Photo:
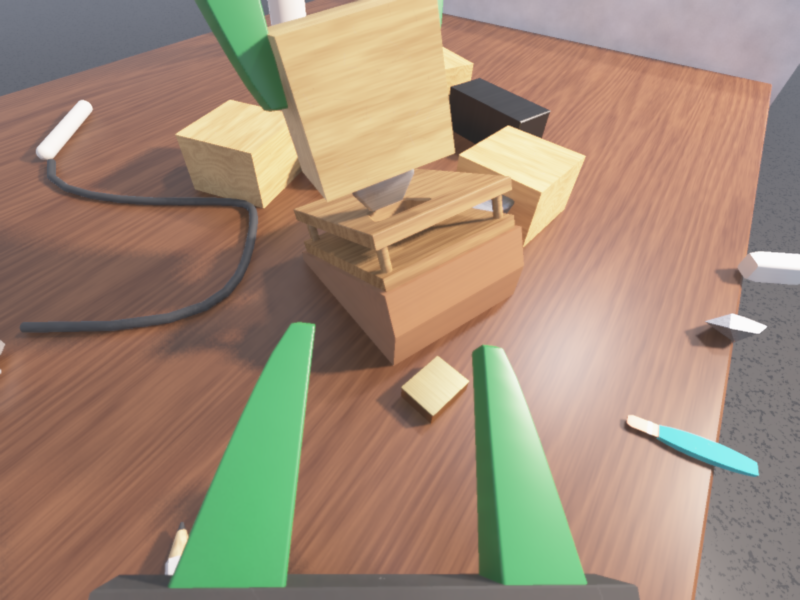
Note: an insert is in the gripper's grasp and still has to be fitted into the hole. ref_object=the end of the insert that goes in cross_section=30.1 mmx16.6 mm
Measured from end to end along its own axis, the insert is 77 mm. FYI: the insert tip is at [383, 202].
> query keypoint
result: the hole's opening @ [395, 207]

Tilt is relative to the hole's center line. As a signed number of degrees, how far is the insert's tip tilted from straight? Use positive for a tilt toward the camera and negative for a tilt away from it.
-11°
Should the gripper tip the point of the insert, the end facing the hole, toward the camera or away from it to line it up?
Toward the camera
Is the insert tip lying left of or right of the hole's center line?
left
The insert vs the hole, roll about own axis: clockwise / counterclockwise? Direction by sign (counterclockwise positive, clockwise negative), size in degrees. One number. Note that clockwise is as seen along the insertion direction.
-13
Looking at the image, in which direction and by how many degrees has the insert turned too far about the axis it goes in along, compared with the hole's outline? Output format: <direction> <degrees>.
clockwise 13
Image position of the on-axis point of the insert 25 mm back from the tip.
[371, 151]
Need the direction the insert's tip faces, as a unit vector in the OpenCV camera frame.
[0.20, 0.76, 0.62]
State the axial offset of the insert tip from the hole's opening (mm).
3.0
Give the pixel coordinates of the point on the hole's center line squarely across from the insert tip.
[394, 201]
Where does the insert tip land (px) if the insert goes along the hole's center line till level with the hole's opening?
[385, 208]
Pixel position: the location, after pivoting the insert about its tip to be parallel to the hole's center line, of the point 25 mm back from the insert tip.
[371, 148]
